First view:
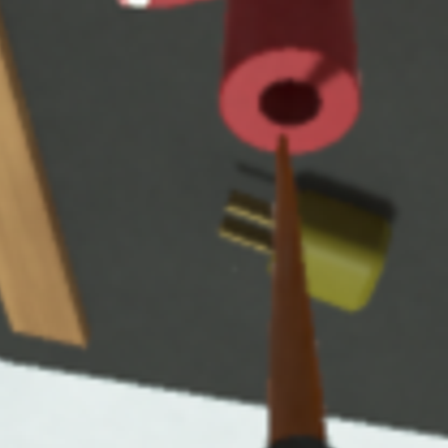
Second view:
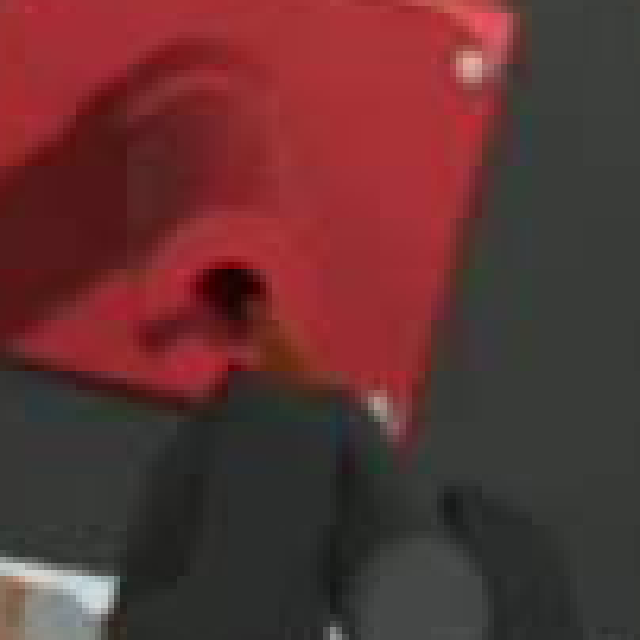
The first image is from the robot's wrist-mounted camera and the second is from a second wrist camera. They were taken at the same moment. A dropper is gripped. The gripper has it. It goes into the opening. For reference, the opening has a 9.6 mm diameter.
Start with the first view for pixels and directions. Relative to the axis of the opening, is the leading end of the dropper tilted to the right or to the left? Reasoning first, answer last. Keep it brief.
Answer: Leading end at [282, 137]
30 mm back along its center line: [291, 323]
If it were straight, that would be at [281, 301]
The difference has a component of 9.6 px to the right
At about 7.86 px/mm, that's 9.6 / 7.86 = 1.2 mm
Its back end leans asin(1.2 / 30) = 2° that way, so its leading end points to the left
=> Left

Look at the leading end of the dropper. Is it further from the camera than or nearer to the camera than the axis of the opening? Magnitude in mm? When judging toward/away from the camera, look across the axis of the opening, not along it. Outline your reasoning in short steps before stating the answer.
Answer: The first view: leading end at [282, 137], opening at [290, 103]
The second view: leading end at [252, 304], opening at [228, 305]
Let g be the gap along the axis, d the offset away from the first view's camera, and s the offset to the right in the first view
s ≈ -1.1 mm
In the first view it looks 5.0 mm out along the axis: 0.66 g + 0.75 d = 5.0
In the second view it looks 0.4 mm out along the axis: 0.39 g - 0.7 d - 0.6 s = 0.4
Solving: g = 4.4 mm, d = 2.8 mm
=> Further, 2.8 mm

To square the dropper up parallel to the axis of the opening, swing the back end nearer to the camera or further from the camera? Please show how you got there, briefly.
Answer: If it were straight, the dropper would be seen about 43° from end-on
It's seen about 52° from end-on
Its back end leans 52 - 43 = 9° further from the camera, so its leading end points nearer to the camera
=> Nearer
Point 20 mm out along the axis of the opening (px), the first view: [290, 202]
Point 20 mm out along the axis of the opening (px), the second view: [241, 388]
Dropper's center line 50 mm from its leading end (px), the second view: [330, 455]
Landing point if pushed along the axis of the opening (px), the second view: [249, 288]
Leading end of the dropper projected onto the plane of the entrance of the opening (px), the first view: [282, 117]

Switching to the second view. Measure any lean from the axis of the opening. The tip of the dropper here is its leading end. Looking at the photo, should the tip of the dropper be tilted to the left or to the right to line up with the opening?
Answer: To the right.

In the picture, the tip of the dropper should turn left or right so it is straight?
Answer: right
